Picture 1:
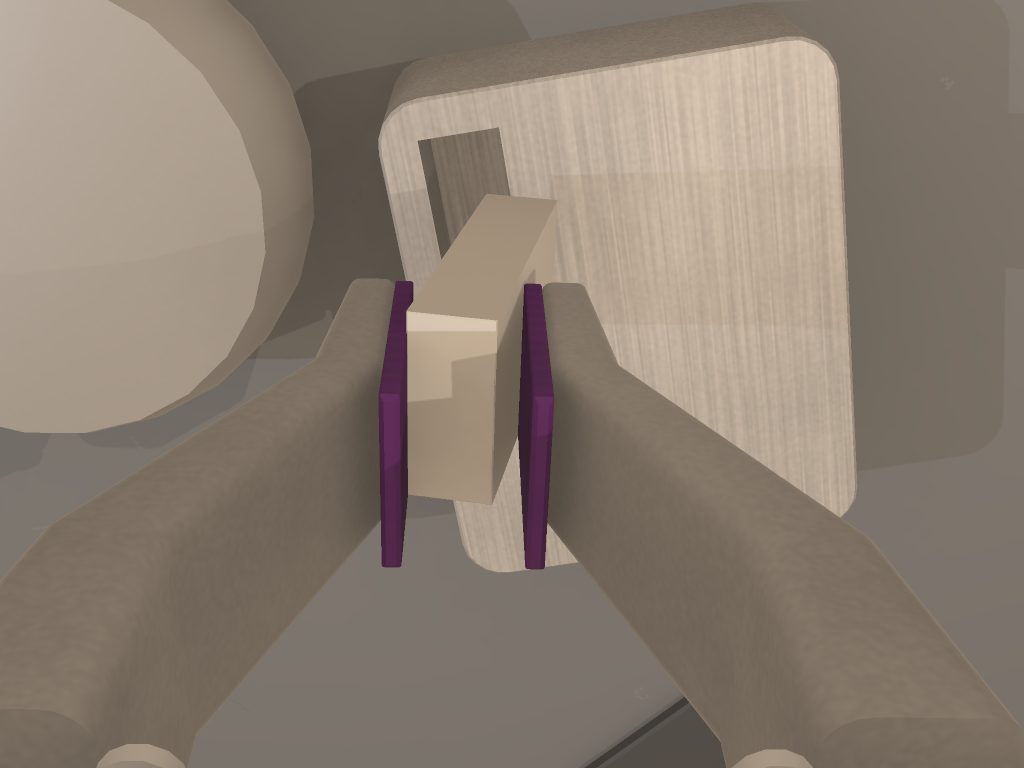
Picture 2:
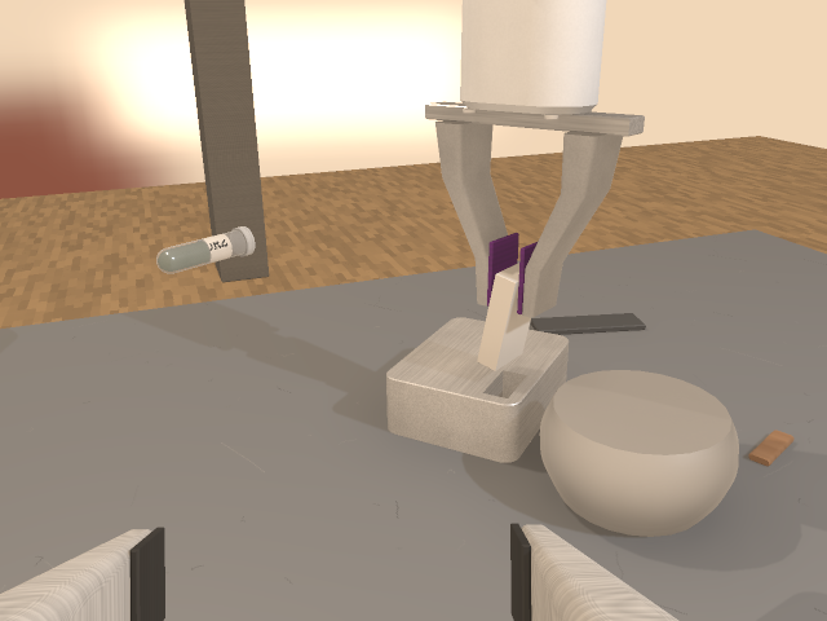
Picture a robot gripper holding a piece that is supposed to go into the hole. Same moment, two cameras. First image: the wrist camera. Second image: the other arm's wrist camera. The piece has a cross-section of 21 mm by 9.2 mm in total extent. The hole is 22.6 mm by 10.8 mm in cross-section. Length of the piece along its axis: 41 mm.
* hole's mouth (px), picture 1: (473, 215)
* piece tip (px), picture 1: (519, 273)
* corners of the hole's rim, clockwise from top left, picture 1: (417, 140), (498, 127), (525, 286), (449, 298)
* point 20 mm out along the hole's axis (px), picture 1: (471, 268)
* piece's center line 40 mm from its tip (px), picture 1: (451, 409)
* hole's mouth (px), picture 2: (505, 384)
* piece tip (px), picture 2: (500, 357)
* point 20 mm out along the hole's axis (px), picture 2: (507, 339)
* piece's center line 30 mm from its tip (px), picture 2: (514, 294)
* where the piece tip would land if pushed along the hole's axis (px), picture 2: (499, 375)
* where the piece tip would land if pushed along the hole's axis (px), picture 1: (517, 252)

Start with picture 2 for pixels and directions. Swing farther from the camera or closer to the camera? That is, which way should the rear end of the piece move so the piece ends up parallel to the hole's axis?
farther

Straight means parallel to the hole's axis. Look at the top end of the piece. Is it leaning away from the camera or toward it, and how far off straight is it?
Toward the camera, 6 degrees

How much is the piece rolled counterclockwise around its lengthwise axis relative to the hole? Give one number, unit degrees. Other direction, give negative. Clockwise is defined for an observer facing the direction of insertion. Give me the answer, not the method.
-11

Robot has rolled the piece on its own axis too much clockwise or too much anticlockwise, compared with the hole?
clockwise

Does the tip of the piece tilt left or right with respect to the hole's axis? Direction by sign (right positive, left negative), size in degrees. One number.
-9

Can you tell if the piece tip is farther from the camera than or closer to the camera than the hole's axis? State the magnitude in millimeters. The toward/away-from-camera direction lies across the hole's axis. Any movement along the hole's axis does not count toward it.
farther, 7.5 mm

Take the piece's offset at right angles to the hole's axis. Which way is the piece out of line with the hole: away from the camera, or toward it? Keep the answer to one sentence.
It is out of line away from the camera.
